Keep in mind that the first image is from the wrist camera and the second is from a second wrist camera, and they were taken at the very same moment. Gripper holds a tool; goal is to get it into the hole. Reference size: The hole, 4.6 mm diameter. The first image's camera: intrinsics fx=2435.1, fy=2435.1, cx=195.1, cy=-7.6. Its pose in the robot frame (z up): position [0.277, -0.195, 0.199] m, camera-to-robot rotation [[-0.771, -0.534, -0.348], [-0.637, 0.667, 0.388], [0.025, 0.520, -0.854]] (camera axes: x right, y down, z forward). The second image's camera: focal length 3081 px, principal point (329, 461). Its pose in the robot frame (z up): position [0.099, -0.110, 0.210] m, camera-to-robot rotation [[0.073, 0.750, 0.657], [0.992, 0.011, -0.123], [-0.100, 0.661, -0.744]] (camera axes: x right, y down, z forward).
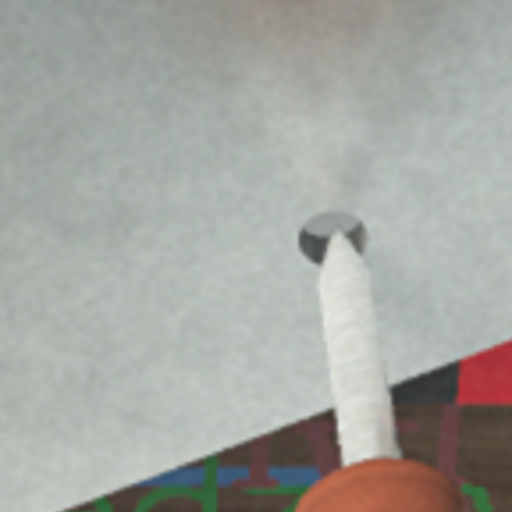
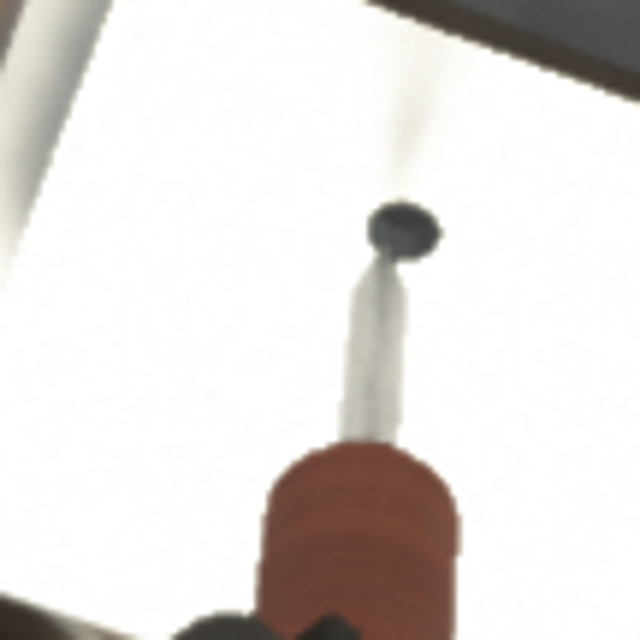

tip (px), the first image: (336, 227)
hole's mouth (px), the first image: (333, 239)
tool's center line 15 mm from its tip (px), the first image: (361, 392)
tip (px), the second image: (383, 247)
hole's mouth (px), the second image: (403, 231)
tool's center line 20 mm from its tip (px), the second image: (366, 459)
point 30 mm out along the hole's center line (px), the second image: (353, 599)
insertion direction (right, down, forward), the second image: [0.10, -0.66, 0.74]
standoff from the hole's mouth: 1 mm
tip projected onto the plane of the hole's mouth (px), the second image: (384, 241)
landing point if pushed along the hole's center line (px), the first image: (336, 222)
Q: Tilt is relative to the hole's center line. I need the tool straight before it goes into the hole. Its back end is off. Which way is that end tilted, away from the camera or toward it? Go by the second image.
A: Toward the camera.
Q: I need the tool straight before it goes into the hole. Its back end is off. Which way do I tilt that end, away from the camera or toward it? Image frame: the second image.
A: Away from the camera.
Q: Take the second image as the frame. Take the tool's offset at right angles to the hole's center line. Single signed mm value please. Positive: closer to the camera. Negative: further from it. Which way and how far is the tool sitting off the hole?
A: -1
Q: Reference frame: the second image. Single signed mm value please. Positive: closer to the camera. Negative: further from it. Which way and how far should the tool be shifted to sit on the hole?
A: 1
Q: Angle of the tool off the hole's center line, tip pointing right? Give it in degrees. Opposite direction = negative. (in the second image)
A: -2
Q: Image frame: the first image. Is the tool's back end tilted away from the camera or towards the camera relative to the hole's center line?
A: away
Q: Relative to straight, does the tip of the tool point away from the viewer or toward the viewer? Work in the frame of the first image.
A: toward
